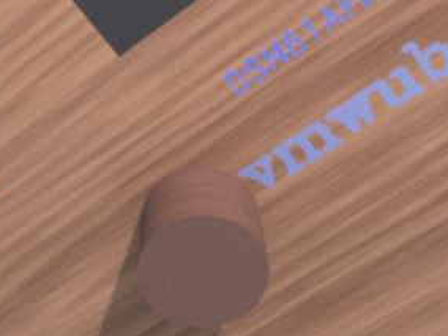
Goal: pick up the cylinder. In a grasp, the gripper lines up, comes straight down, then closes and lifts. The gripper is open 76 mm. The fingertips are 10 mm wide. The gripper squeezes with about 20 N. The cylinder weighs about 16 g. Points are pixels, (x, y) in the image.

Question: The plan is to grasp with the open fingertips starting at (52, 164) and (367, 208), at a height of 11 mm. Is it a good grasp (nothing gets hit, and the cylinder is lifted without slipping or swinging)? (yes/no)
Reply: no
